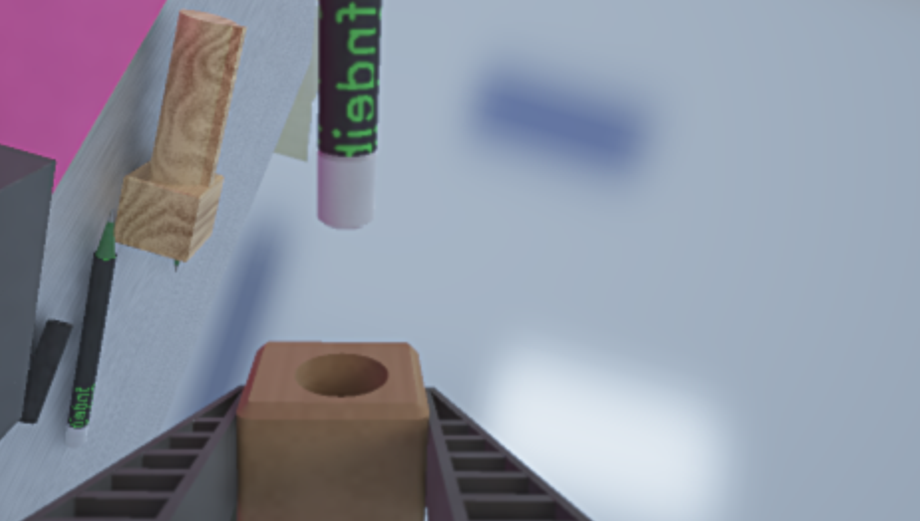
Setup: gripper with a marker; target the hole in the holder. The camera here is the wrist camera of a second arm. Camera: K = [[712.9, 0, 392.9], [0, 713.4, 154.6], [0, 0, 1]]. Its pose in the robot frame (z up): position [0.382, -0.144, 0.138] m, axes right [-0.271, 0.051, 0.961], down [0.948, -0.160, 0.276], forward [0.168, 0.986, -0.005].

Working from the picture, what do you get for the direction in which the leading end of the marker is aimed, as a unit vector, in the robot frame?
[0.96, 0.15, 0.22]
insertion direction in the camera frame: [-0.03, 0.99, 0.16]
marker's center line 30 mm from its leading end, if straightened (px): [348, 66]
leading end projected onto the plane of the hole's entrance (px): [343, 365]
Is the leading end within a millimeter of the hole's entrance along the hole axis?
no
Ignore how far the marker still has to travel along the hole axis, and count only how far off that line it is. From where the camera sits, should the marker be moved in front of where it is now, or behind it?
in front
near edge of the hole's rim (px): [341, 397]
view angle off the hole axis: 64 degrees
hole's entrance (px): [341, 373]
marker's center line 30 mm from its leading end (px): [348, 69]
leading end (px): [345, 220]
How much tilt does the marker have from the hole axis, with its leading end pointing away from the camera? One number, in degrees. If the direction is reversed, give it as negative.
9
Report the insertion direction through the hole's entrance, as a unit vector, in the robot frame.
[0.97, 0.00, 0.24]
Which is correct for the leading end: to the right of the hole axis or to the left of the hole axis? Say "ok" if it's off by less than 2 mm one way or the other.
ok
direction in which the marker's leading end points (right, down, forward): [-0.04, 0.95, 0.31]
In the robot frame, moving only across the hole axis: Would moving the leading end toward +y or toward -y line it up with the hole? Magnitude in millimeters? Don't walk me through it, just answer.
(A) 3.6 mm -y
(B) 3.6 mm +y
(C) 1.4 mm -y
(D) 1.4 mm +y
A
